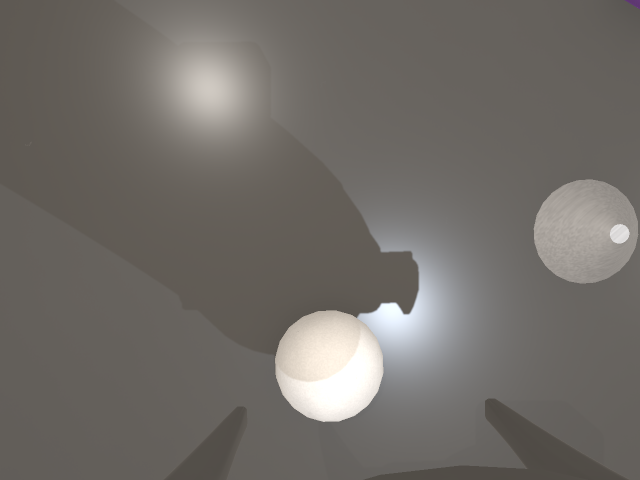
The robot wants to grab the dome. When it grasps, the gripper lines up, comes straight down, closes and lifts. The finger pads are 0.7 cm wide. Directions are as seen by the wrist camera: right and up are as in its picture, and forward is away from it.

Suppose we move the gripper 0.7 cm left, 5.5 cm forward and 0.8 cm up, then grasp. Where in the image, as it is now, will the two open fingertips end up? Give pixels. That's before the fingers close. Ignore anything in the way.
[251, 342] and [416, 337]

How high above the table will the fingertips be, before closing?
1.5 cm

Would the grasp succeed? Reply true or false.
false

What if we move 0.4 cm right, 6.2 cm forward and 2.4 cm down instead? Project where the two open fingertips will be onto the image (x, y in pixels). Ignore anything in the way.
[279, 414] and [438, 409]
